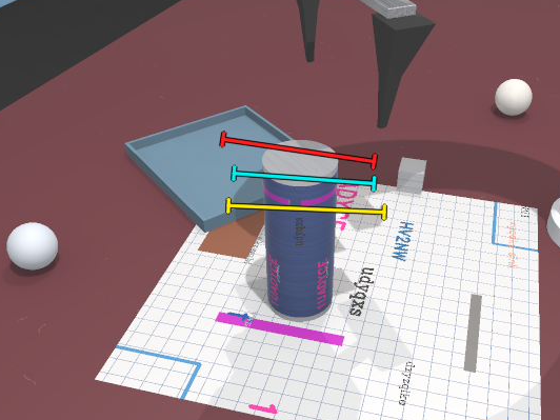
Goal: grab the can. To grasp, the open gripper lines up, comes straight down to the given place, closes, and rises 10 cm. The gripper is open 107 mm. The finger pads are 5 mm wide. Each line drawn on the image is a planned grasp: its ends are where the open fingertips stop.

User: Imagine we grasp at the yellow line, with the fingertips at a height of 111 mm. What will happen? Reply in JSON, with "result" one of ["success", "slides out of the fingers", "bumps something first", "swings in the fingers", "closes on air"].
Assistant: {"result": "slides out of the fingers"}
